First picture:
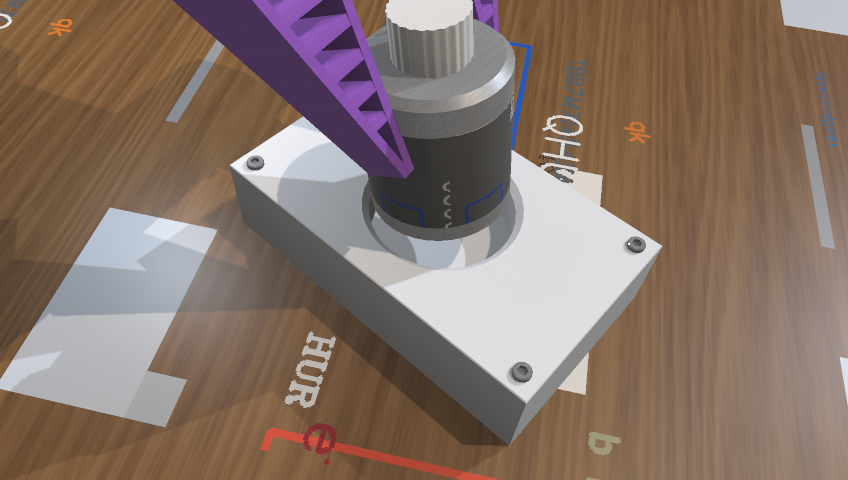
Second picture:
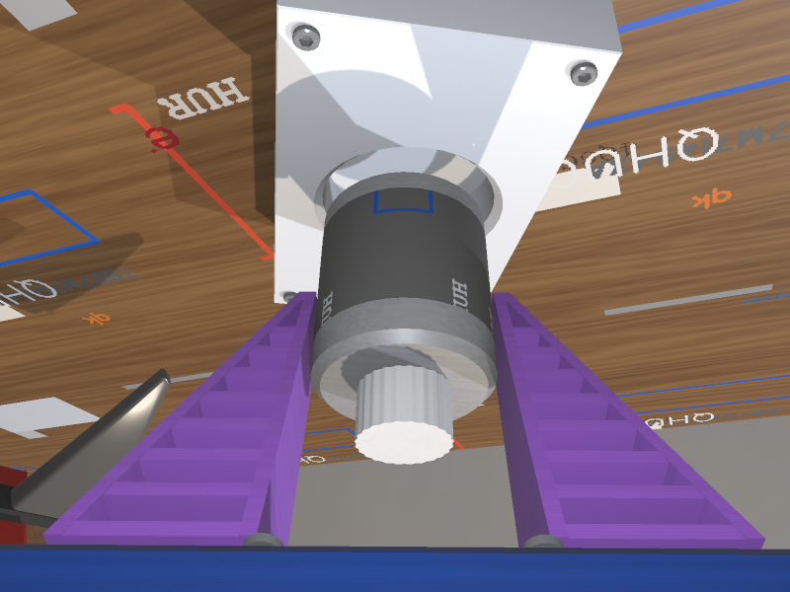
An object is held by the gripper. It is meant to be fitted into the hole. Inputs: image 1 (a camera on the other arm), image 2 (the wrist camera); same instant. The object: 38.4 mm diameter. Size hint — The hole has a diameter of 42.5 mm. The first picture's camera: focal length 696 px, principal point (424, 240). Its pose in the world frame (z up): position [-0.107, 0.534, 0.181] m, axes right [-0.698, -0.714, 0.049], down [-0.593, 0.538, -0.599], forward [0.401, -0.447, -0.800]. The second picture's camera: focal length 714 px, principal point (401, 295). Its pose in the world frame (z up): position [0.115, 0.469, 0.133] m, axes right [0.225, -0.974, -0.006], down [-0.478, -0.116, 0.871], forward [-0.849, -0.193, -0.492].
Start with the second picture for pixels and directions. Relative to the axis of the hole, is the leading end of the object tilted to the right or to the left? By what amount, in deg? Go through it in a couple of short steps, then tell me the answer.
Leading end at (404, 224)
50 mm back along its center line: (404, 407)
If it were straight, that would be at (403, 421)
The difference has a component of 1.0 px to the right
At about 4.88 px/mm, that's 1.0 / 4.88 = 0.2 mm
Its tail end leans asin(0.2 / 50) = 0° that way
So: 0°
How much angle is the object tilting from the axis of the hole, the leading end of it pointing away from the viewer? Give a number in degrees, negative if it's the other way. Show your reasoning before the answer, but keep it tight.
If it were straight, the object would be seen about 55° from end-on
It's seen about 47° from end-on
Its tail end leans 55 - 47 = 8° toward the viewer, so its leading end points away from the viewer
So: 8
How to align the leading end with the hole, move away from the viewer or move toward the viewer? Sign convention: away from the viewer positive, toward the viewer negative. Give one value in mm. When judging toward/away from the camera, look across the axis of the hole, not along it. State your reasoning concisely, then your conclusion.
The second picture: leading end at (404, 224), hole at (408, 209)
The first picture: leading end at (440, 193), hole at (443, 203)
Let g be the gap along the axis, d the offset away from the second picture's camera, and s the offset to the right in the second picture
s ≈ -1.0 mm
In the second picture it looks 3.6 mm out along the axis: 0.81 g + 0.59 d = 3.6
In the first picture it looks -0.9 mm across the axis (right is positive): 0.89 d + 0.45 s = -0.9
Solving: g = 4.8 mm, d = -0.5 mm
So: 0.5
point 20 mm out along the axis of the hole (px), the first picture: (448, 155)
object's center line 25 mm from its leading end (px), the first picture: (436, 124)
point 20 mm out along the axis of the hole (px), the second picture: (408, 279)
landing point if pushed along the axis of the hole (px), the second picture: (404, 208)
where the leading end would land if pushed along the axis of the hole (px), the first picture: (439, 204)
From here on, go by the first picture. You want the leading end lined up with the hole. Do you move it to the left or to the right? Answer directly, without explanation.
right
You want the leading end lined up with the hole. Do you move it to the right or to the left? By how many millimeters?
0.9 mm right
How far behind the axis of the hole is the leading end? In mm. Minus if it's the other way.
-0.6
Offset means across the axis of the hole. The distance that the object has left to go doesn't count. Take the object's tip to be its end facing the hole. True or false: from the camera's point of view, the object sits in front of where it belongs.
True
